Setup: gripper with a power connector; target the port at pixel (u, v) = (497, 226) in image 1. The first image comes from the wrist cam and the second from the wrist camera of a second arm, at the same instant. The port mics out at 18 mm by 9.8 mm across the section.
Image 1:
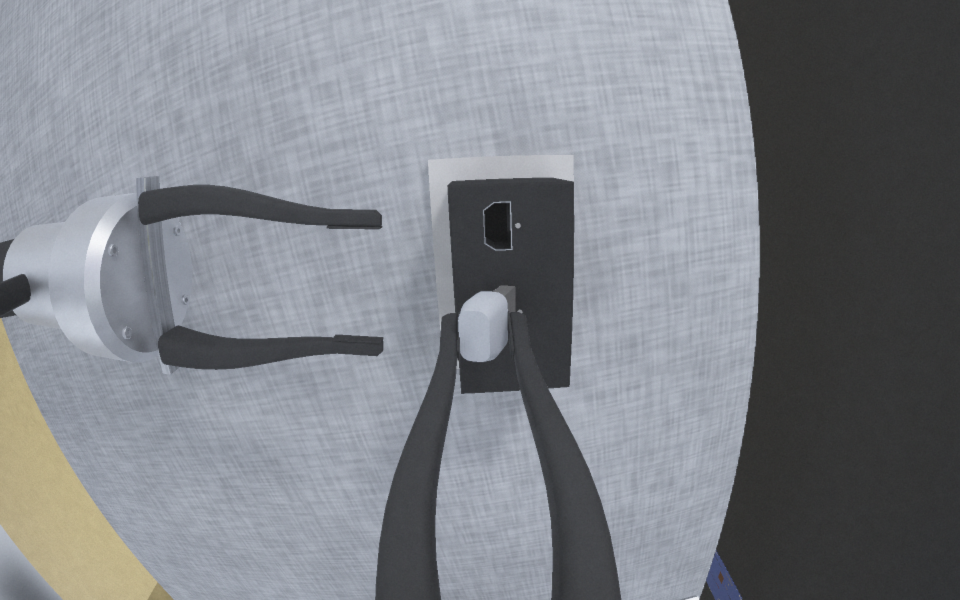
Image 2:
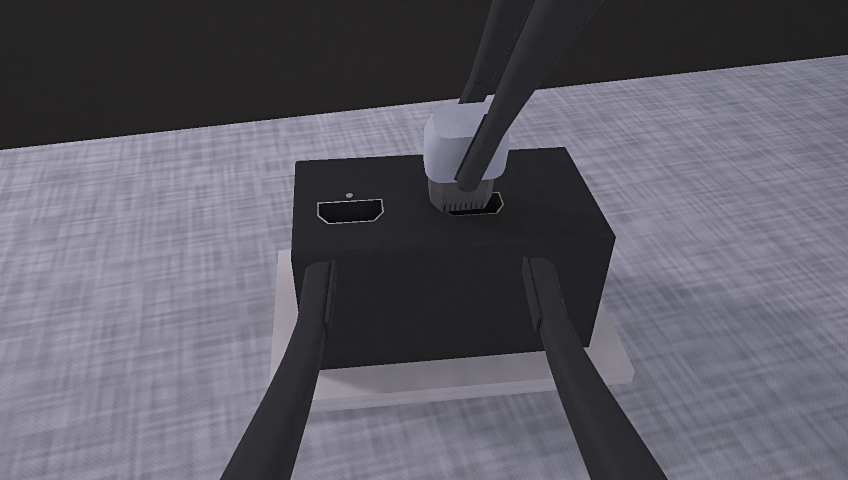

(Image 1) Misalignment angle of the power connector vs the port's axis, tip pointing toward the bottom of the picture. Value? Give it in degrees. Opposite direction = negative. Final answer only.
1.8
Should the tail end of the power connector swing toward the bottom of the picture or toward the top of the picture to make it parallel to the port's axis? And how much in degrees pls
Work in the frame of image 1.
Down, 1.8°
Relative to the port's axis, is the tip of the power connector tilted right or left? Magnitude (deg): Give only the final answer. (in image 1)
Right, 21.1°
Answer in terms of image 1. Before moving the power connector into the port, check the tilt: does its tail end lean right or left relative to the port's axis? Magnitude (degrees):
Left, 21.1°
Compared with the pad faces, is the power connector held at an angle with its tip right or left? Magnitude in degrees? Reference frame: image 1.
Right, 21.0°
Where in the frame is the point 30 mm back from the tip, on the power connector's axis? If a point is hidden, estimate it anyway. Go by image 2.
x=467, y=129
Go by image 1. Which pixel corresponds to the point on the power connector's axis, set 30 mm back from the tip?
x=477, y=333
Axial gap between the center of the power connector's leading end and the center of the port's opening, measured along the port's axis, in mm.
2.0 mm
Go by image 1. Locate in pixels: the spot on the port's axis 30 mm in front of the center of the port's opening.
x=504, y=240
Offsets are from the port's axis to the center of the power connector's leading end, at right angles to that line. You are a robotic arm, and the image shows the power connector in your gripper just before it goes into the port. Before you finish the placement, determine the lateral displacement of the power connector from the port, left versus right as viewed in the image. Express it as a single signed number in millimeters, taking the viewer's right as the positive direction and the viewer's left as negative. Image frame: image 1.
+2.7 mm
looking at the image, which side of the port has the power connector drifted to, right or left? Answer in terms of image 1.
right
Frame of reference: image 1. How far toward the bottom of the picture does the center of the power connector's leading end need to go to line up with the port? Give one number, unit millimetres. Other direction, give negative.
-31.7
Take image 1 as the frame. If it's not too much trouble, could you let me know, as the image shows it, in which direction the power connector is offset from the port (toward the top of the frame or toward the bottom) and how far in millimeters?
Toward the bottom of the frame, 31.7 mm
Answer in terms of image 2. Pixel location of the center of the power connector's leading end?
x=460, y=196
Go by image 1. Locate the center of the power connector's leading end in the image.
x=503, y=307
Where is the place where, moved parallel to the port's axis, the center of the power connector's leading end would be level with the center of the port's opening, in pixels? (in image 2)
x=460, y=202
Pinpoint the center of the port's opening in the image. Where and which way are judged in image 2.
x=350, y=211
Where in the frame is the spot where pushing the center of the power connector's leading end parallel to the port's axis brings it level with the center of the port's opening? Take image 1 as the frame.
x=503, y=305
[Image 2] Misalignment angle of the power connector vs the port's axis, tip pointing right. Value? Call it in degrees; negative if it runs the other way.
0.6
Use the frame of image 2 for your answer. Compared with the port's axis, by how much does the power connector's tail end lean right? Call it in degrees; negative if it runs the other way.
-0.6
